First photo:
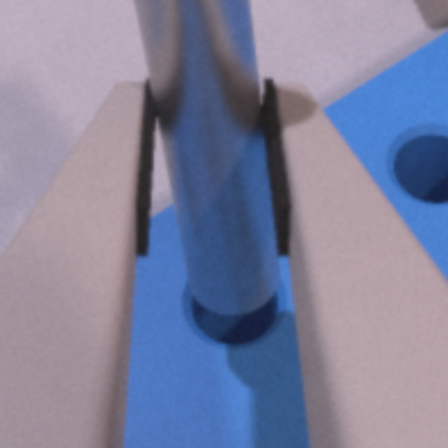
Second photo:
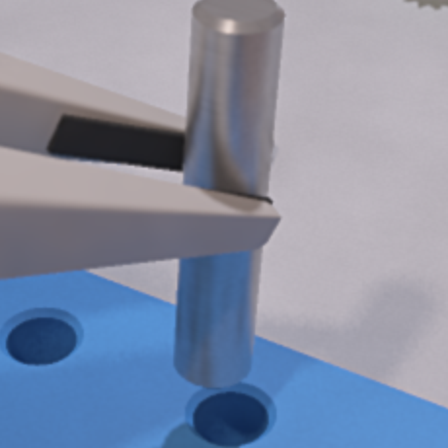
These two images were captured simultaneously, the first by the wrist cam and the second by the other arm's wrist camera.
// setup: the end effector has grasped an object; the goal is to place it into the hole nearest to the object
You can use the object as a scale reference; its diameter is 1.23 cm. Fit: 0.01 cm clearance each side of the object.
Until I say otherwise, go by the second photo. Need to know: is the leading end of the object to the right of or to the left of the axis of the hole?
left

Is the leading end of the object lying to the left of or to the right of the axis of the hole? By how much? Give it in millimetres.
left, 2.9 mm

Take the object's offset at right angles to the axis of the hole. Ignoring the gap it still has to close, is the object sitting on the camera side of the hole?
Yes

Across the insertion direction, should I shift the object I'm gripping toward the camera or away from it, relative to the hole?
I should shift it away from the camera.

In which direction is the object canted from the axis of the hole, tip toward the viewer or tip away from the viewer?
toward

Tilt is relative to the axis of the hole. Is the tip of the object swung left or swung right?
It's swung left.
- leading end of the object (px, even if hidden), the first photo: (235, 279)
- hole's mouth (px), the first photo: (234, 299)
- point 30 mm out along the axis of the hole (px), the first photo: (222, 184)
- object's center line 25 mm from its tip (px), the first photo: (216, 160)
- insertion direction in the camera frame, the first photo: [0.05, 0.69, 0.72]
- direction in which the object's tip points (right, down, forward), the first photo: [0.09, 0.76, 0.65]
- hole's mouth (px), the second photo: (230, 413)
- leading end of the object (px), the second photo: (212, 368)
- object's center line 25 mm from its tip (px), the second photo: (221, 236)
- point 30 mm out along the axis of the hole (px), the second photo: (229, 272)
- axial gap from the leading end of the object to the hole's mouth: 12.3 mm
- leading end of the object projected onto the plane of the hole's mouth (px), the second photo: (212, 422)
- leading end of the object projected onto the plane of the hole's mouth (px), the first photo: (239, 322)
